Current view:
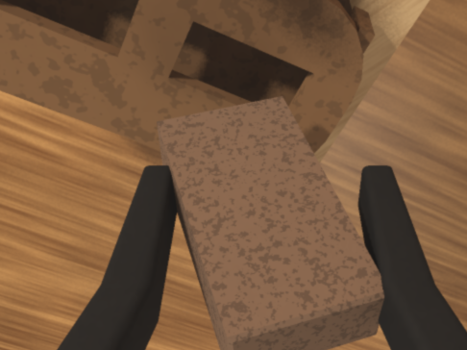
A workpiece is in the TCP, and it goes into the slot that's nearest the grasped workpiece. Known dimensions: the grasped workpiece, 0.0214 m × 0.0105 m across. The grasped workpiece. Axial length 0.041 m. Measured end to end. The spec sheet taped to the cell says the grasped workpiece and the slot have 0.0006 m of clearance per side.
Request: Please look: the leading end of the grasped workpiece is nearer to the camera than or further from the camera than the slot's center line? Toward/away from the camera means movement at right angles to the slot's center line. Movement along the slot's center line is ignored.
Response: further

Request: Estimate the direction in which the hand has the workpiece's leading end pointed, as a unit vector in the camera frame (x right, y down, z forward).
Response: [-0.32, -0.69, 0.65]

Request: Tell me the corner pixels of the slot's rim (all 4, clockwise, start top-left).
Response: [193, 21], [314, 73], [283, 124], [168, 77]

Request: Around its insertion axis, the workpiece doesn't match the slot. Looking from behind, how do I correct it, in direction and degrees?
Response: Clockwise by 26°

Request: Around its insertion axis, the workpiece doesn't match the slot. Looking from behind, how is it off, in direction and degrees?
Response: Counter-clockwise by 26°

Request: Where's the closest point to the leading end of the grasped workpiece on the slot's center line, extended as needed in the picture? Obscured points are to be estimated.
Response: [239, 102]

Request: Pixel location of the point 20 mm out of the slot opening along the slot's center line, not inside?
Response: [236, 142]

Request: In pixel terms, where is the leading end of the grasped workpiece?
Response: [221, 130]

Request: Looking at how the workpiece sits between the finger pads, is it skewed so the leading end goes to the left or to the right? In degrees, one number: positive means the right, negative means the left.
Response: -19

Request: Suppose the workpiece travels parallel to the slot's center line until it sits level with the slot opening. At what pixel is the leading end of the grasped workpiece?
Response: [223, 102]

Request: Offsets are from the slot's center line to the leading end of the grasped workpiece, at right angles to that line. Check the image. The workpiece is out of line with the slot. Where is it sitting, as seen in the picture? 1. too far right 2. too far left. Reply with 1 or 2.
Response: 2

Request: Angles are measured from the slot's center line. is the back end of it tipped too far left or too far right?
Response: right

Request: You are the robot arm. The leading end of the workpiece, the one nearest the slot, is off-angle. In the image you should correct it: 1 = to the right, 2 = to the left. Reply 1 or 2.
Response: 1

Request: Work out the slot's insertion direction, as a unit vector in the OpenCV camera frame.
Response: [0.00, -0.63, 0.78]

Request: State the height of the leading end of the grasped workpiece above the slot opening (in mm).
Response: 8.6 mm

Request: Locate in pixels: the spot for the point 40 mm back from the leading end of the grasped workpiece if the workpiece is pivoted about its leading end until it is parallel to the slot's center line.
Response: [201, 319]

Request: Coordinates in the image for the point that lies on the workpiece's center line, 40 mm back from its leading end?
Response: [305, 329]

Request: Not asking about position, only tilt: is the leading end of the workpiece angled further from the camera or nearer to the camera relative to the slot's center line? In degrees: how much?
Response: nearer, 6°

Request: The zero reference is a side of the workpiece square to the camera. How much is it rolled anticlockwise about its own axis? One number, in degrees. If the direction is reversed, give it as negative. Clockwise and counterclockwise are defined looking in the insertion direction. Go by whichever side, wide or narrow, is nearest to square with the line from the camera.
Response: -15
